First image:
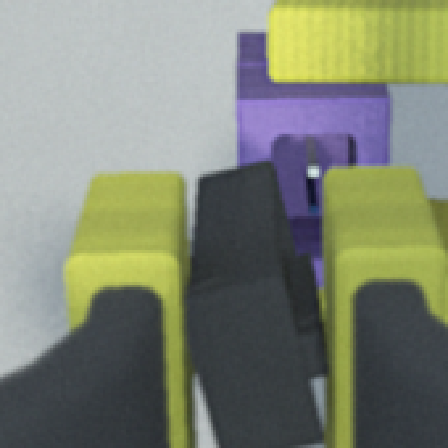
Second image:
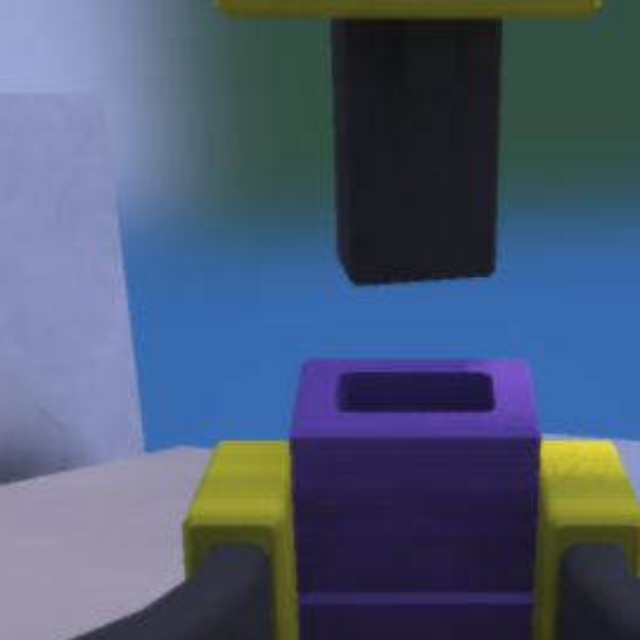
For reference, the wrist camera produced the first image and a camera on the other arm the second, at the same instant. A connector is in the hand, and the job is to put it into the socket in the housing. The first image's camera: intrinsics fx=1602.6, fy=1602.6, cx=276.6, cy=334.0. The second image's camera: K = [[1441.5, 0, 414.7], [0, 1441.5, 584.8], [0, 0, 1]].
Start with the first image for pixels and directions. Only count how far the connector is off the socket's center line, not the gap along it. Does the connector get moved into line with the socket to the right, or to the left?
right

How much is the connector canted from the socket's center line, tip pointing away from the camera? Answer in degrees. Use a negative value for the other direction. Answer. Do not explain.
0

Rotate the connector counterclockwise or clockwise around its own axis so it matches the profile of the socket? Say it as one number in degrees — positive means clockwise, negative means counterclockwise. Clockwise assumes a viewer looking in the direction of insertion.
12

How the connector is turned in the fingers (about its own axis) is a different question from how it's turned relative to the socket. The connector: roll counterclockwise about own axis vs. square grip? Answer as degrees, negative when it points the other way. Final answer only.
12
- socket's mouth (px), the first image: [314, 197]
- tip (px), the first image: [249, 226]
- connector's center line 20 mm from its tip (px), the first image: [250, 339]
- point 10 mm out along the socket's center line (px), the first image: [320, 243]
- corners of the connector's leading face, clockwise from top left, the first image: [195, 175], [272, 157], [302, 276], [226, 293]
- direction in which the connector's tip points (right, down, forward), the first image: [-0.02, -0.39, 0.92]
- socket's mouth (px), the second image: [415, 391]
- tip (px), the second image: [415, 268]
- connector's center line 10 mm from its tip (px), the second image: [415, 101]
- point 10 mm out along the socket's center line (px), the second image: [415, 230]
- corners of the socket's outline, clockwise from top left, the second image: [338, 372], [491, 372], [496, 412], [333, 412]
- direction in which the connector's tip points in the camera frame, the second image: [0.00, 0.86, 0.52]
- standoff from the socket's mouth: 6.1 mm
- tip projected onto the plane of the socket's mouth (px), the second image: [415, 361]
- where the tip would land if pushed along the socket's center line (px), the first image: [249, 198]
